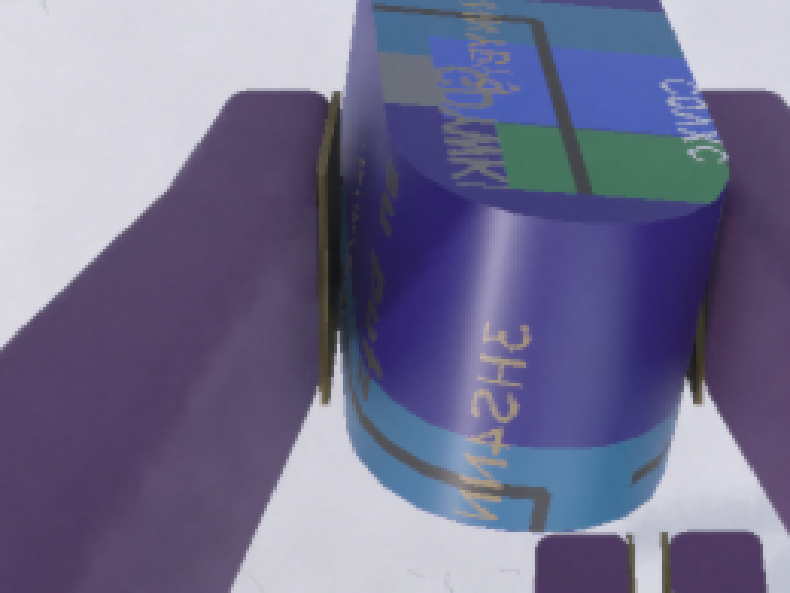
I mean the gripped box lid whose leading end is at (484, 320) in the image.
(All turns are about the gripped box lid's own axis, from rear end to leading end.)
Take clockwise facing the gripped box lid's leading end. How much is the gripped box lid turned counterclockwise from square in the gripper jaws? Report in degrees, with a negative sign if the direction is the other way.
-5

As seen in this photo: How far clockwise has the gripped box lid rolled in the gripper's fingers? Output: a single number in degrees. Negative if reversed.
-5

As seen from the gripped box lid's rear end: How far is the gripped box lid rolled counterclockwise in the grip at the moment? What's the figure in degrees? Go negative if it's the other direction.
5
